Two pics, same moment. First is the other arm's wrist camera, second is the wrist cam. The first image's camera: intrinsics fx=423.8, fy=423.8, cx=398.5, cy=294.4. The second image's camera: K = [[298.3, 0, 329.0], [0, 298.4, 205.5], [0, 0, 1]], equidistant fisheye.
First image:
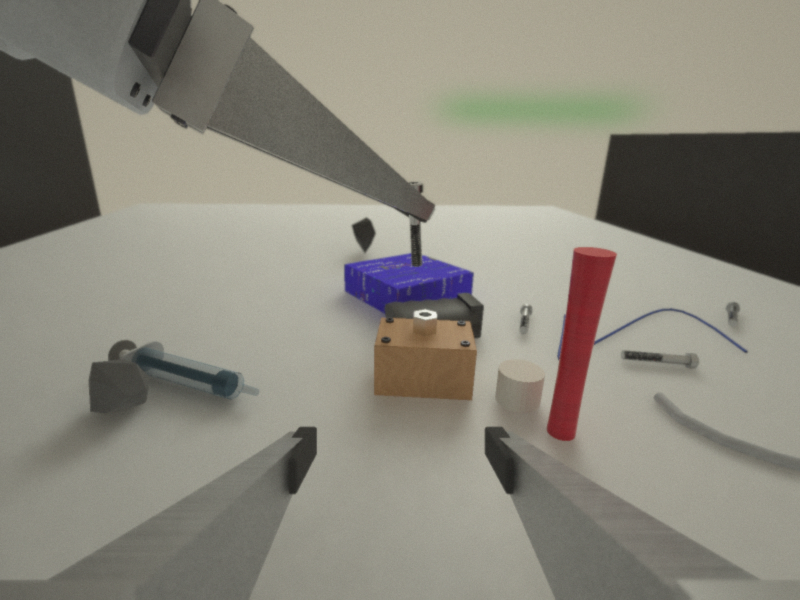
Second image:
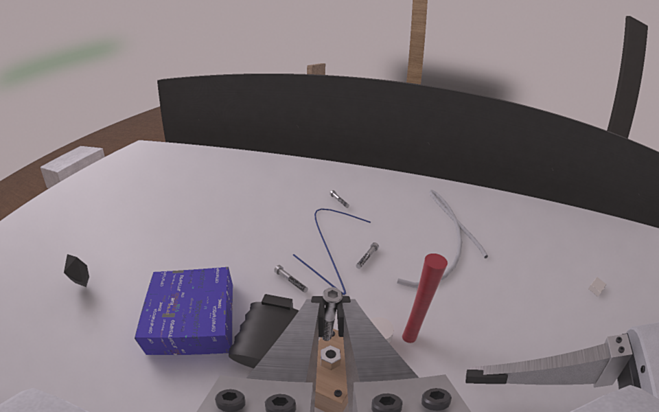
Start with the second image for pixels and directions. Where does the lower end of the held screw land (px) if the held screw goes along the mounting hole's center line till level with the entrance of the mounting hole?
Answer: [325, 359]

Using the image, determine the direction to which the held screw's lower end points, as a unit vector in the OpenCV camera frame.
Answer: [-0.08, 0.80, 0.60]

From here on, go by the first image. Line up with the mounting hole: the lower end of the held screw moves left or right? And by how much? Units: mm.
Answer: right, 6 mm

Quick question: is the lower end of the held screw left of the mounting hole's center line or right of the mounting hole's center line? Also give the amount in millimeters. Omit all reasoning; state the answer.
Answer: left, 6 mm

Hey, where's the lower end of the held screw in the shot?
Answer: [416, 265]

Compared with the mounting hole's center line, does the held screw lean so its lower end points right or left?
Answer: right

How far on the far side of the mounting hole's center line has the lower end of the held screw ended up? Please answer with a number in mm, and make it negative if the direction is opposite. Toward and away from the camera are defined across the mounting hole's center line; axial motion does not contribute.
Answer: 1

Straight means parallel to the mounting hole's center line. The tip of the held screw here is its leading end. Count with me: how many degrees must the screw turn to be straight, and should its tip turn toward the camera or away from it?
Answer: 5 degrees, toward the camera.

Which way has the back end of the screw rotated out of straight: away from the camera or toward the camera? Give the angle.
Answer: Toward the camera, 5°

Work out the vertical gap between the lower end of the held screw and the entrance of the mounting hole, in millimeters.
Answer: 27 mm

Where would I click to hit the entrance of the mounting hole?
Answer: [425, 314]

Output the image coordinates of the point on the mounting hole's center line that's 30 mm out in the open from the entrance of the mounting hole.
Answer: [427, 260]

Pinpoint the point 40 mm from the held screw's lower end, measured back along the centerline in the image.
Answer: [413, 187]

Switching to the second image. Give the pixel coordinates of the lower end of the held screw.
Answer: [326, 336]

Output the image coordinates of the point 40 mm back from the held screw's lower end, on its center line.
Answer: [332, 297]

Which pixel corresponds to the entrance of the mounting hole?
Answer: [330, 354]

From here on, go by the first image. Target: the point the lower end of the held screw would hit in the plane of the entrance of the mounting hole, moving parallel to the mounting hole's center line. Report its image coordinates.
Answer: [414, 313]

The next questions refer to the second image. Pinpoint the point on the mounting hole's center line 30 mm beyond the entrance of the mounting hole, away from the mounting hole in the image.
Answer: [332, 327]
